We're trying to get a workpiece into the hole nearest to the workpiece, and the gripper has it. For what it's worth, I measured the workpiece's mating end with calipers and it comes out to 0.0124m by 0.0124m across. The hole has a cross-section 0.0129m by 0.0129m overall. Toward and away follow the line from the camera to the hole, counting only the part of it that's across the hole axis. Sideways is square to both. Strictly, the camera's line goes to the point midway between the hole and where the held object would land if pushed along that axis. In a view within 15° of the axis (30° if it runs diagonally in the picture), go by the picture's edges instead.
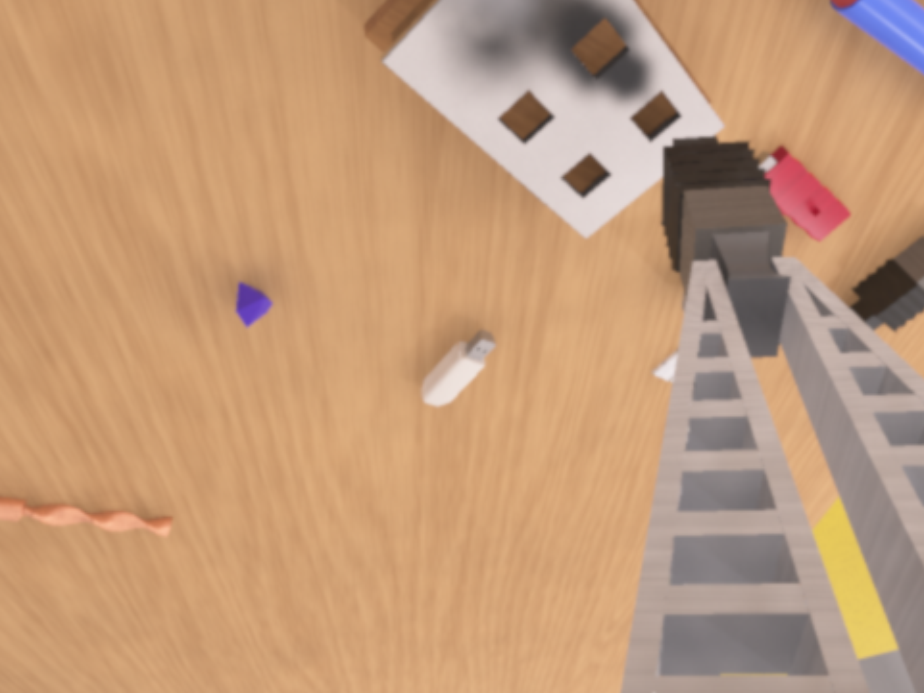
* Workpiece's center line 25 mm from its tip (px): (707,196)
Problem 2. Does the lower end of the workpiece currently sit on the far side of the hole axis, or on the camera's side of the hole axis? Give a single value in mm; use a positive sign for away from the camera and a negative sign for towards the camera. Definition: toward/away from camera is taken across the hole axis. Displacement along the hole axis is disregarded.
1.7
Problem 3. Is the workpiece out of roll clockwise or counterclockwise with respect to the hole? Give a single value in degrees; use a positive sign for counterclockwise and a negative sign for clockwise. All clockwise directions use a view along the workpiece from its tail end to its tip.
-36
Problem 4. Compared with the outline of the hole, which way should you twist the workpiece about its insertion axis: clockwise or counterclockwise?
Twist it counterclockwise.
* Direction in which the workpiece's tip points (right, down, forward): [0.03, -0.59, 0.81]
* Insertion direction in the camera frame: [-0.23, -0.66, 0.71]
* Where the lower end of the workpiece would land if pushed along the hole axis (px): (662,117)
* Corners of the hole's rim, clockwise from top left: (629,118), (661,89), (682,116), (650,142)
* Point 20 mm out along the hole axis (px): (680,148)
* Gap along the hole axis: 24.3 mm
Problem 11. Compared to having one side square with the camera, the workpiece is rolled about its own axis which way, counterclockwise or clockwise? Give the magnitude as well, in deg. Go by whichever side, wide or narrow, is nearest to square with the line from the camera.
21 deg clockwise
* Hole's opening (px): (656,117)
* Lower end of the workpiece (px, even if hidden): (692,156)
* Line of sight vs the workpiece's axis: 27 deg
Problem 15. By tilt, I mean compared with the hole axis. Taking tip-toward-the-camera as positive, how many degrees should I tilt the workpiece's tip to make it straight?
15 degrees
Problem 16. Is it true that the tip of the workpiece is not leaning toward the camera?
Yes
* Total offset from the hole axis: 2.3 mm
